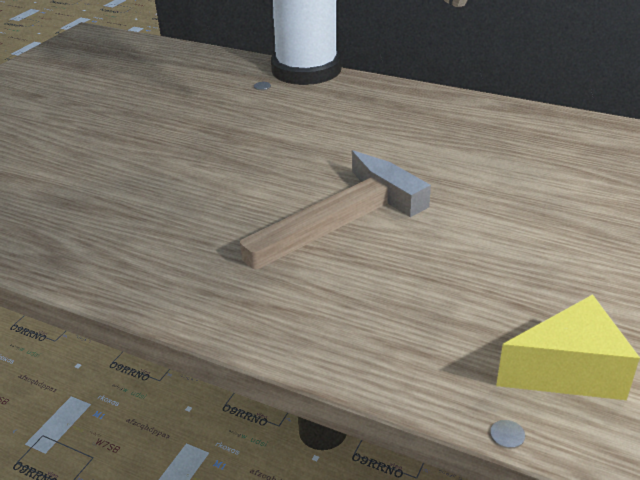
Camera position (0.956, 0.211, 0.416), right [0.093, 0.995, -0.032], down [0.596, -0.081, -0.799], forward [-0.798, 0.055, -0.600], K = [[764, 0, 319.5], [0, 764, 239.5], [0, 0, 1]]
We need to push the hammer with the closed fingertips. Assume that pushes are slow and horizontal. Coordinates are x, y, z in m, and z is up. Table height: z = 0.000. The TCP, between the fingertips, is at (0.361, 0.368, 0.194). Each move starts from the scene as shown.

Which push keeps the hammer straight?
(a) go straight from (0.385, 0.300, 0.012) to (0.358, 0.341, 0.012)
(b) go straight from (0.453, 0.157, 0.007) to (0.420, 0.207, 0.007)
(b)
